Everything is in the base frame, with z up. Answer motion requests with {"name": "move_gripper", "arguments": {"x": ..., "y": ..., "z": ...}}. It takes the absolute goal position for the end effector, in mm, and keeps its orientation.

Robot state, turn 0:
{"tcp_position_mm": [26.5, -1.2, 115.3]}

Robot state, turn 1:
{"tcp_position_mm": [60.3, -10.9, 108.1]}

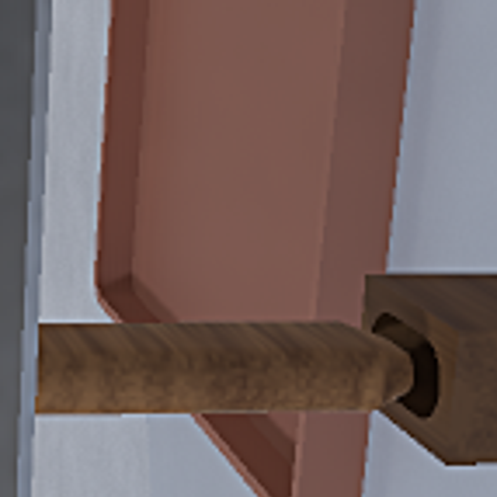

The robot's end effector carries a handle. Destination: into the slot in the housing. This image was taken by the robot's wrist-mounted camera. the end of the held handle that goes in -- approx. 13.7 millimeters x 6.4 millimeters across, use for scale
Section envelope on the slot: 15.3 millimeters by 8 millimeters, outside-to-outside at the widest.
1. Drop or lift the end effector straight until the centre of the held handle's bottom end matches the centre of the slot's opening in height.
{"name": "move_gripper", "arguments": {"x": 60.3, "y": -10.9, "z": 107.0}}
